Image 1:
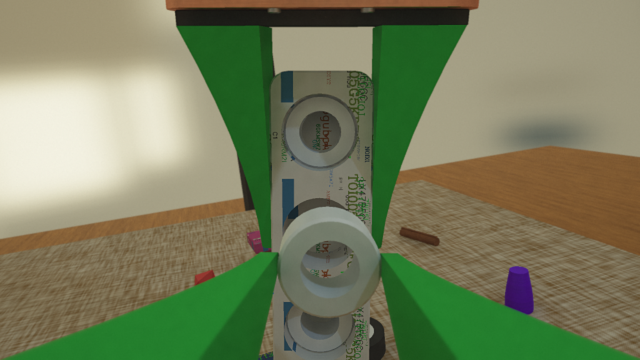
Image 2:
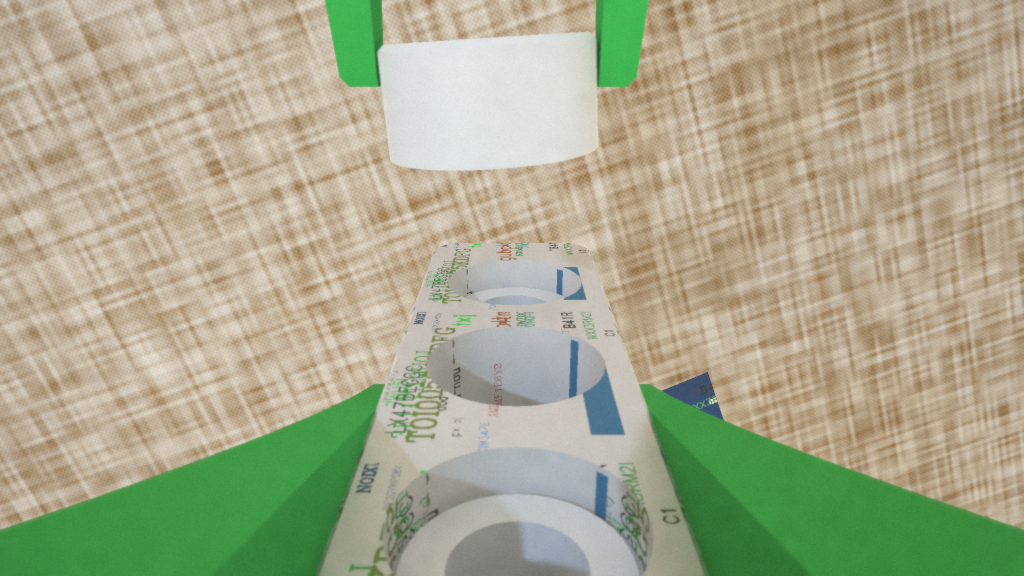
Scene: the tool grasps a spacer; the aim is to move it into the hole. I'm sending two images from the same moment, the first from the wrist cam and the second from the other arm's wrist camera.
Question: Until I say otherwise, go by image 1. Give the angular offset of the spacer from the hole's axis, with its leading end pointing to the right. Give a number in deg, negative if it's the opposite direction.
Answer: -3.5

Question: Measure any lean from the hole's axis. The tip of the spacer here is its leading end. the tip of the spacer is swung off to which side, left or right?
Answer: left

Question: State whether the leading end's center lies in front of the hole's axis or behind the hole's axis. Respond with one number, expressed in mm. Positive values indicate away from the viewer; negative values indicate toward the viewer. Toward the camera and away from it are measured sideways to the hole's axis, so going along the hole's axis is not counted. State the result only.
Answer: -4.9

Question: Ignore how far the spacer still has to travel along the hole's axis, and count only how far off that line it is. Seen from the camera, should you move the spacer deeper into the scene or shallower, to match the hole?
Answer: Deeper
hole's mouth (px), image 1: (319, 234)
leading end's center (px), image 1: (327, 252)
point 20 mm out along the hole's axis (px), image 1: (318, 248)
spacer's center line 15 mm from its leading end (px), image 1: (329, 268)
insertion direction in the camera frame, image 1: [0.02, -0.15, 0.99]
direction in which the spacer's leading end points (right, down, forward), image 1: [-0.04, -0.15, 0.99]
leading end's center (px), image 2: (494, 150)
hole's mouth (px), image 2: (515, 361)
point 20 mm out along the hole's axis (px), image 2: (516, 255)
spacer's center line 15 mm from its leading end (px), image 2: (487, 48)
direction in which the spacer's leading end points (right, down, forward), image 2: [0.06, 0.94, 0.34]
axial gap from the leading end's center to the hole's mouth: 38.5 mm
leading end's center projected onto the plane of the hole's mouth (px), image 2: (496, 373)
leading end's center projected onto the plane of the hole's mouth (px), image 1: (327, 224)

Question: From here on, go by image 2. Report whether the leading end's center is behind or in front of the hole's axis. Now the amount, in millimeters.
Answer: in front, 4.7 mm

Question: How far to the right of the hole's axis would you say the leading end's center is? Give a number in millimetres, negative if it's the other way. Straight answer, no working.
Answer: -3.5
